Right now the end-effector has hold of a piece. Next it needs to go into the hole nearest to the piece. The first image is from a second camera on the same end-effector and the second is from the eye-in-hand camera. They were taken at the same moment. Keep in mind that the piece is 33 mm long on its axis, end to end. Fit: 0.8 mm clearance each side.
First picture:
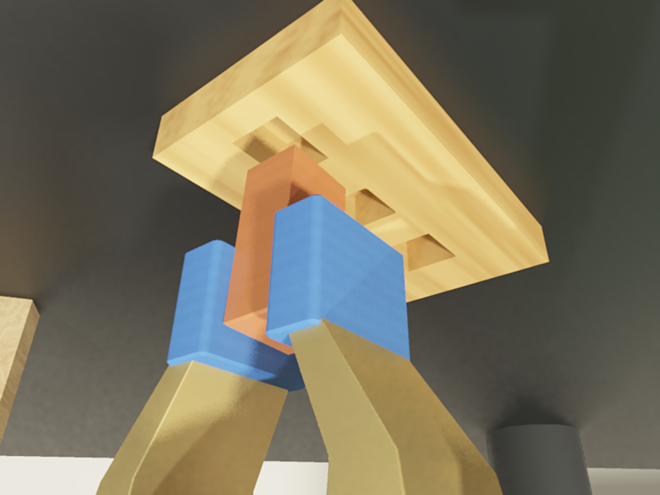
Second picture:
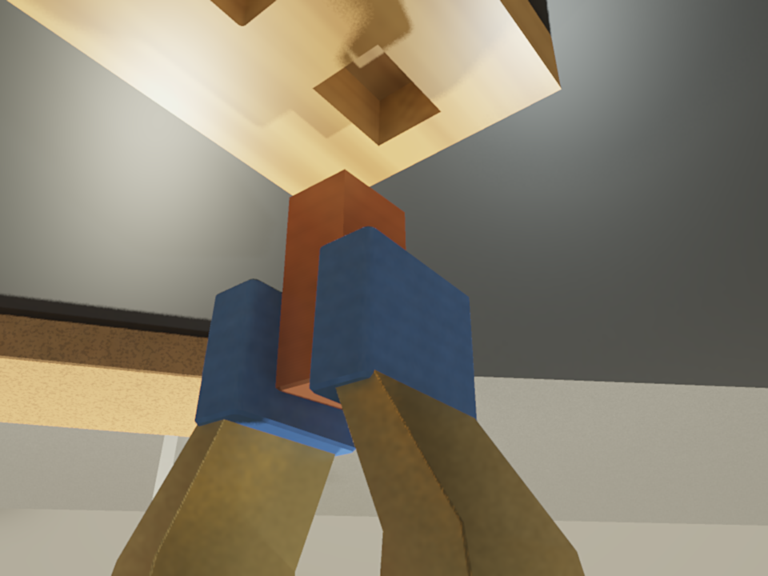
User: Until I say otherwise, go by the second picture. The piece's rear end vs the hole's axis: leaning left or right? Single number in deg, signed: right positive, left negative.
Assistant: 1
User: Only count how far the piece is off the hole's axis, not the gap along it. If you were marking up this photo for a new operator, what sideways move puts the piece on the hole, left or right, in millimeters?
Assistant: Right, 4.3 mm
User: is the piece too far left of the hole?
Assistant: yes
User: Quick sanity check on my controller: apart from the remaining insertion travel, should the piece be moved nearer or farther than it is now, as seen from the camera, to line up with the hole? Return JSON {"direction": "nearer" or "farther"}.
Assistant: {"direction": "nearer"}
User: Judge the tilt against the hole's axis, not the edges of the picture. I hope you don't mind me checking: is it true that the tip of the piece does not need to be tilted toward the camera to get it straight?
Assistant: Yes
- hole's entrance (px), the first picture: [281, 150]
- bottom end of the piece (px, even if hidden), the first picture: [297, 177]
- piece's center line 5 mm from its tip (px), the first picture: [295, 197]
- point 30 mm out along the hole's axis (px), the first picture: [272, 268]
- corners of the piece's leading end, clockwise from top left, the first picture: [251, 168], [294, 144], [342, 186], [300, 206]
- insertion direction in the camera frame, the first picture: [0.01, -0.87, 0.50]
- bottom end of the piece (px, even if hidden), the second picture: [348, 202]
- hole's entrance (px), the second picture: [378, 100]
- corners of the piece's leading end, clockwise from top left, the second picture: [293, 195], [344, 168], [401, 209], [351, 231]
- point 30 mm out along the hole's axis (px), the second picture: [374, 250]
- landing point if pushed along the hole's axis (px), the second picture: [351, 138]
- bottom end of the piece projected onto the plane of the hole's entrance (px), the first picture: [300, 122]
